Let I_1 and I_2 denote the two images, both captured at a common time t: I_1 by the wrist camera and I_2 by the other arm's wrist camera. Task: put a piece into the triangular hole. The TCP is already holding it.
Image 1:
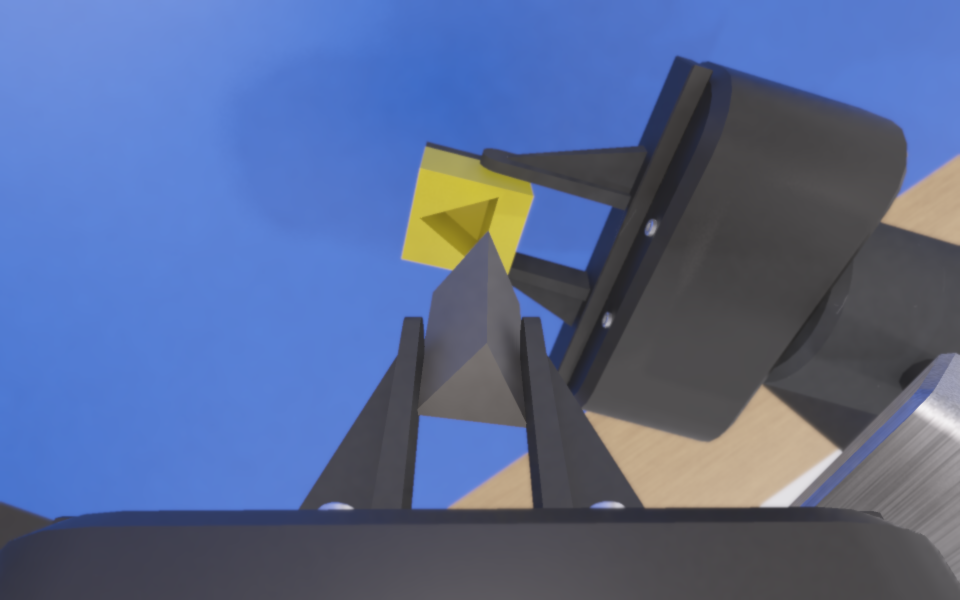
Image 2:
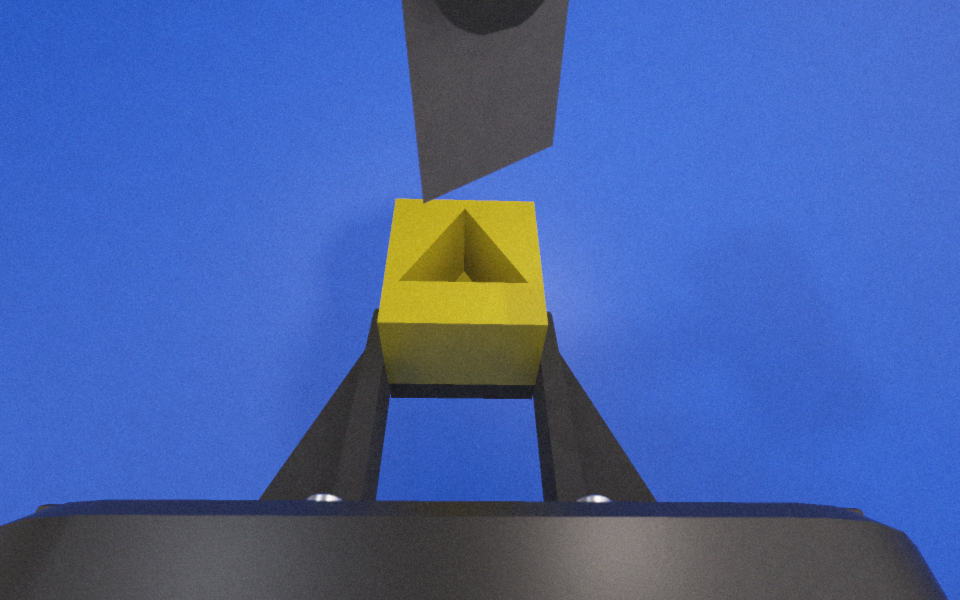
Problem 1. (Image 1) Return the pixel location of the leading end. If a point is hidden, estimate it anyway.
(480, 276)
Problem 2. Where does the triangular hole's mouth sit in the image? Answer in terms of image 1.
(465, 228)
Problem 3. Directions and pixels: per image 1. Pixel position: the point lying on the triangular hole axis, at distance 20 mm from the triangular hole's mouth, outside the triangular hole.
(464, 259)
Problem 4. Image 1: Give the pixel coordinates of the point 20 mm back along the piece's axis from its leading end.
(478, 322)
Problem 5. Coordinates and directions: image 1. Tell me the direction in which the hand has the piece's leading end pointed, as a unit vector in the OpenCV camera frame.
[0.02, -0.57, 0.82]
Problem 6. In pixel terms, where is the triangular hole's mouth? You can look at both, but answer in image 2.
(464, 255)
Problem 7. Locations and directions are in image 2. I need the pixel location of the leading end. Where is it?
(464, 151)
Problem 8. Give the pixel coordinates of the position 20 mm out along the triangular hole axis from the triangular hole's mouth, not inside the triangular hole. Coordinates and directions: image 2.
(465, 172)
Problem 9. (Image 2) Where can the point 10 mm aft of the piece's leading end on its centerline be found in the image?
(462, 90)
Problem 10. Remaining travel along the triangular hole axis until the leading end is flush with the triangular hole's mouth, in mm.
27 mm
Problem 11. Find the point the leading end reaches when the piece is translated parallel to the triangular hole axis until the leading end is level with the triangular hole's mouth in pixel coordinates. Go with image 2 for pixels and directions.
(462, 271)
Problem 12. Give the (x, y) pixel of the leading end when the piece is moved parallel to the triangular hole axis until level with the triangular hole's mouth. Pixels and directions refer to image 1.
(479, 232)
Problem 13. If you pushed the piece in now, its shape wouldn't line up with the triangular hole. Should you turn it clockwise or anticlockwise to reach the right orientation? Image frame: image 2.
Turn it clockwise.
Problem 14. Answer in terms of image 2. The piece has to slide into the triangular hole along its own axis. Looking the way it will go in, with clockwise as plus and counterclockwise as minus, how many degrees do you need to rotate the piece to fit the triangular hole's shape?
+36°
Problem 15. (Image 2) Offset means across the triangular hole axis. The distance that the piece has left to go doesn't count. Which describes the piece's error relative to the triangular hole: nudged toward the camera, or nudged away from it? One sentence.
It's nudged toward the camera.
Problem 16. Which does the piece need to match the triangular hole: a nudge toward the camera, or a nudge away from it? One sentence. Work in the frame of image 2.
It needs a nudge away from the camera.
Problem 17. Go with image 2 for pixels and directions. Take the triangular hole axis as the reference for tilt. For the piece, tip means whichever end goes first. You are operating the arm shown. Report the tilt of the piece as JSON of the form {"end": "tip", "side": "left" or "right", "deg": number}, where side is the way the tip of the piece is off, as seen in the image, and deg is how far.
{"end": "tip", "side": "right", "deg": 2}
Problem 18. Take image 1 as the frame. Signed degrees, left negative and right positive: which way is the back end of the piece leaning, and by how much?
-2°
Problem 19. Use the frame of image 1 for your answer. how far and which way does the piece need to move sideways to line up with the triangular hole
4 mm left
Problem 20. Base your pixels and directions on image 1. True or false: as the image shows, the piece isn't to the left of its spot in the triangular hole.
True
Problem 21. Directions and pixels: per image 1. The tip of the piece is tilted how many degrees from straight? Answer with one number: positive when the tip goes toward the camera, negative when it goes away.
+2°
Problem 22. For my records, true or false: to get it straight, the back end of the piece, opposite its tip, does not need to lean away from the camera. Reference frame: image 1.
True
